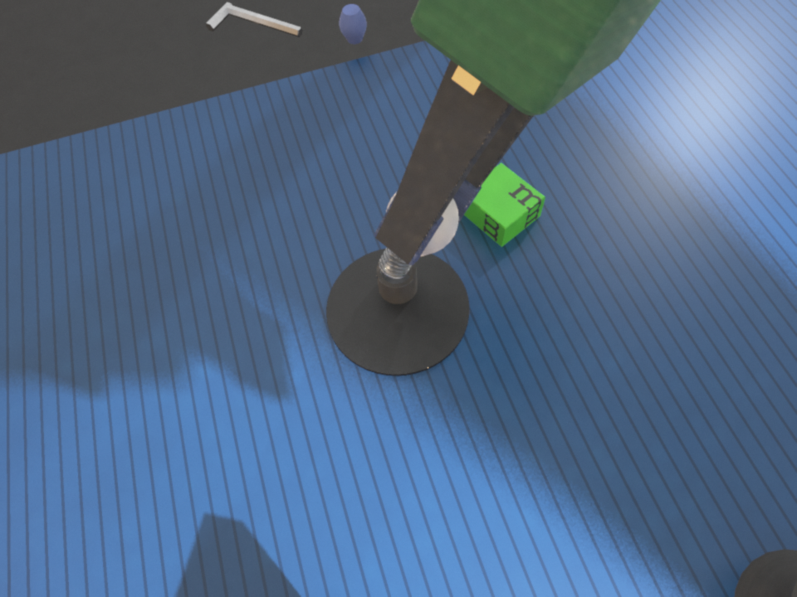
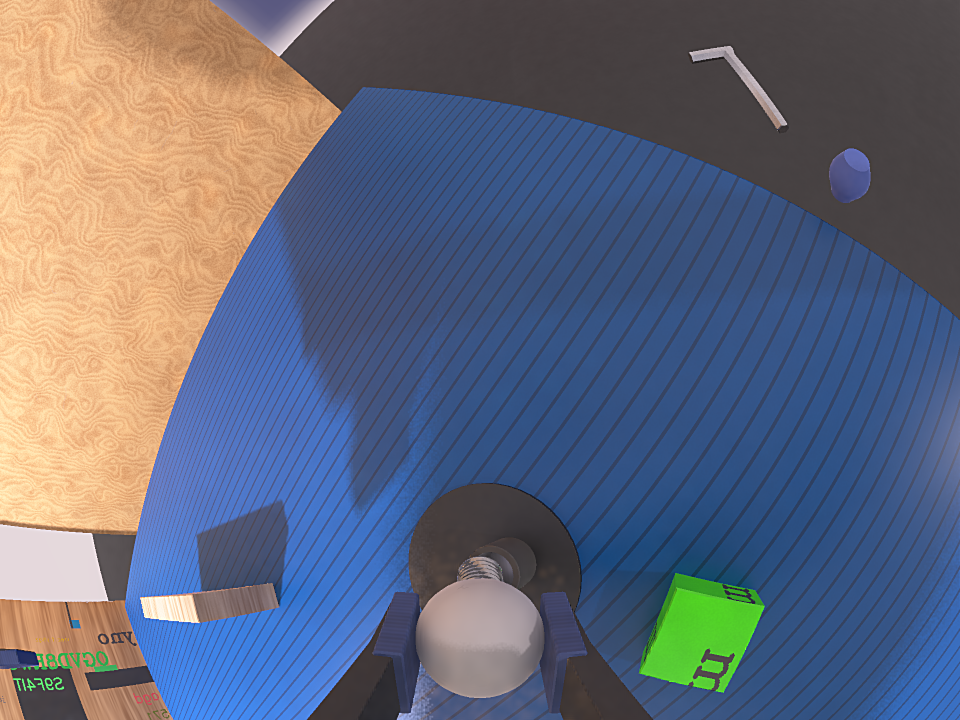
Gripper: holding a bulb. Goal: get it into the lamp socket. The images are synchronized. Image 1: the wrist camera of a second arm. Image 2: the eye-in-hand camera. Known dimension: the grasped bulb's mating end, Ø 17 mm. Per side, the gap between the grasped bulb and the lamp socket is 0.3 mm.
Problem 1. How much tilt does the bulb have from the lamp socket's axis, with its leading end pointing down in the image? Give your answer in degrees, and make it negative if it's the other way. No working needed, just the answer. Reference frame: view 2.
-14.7
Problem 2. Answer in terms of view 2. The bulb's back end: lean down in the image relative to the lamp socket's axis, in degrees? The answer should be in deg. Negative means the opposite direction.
14.7
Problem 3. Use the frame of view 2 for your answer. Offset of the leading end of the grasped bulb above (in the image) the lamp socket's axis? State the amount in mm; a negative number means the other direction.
0.8
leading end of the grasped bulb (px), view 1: (392, 268)
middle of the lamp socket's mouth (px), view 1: (396, 270)
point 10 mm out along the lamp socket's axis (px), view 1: (395, 260)
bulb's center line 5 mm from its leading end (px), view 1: (395, 262)
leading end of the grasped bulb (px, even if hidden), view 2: (479, 574)
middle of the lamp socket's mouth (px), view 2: (491, 573)
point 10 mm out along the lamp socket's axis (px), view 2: (480, 580)
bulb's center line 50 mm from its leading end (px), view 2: (479, 663)
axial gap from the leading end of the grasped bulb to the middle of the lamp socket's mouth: 4.8 mm
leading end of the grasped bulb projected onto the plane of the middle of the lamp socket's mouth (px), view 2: (485, 571)
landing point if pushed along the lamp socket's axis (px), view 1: (392, 272)
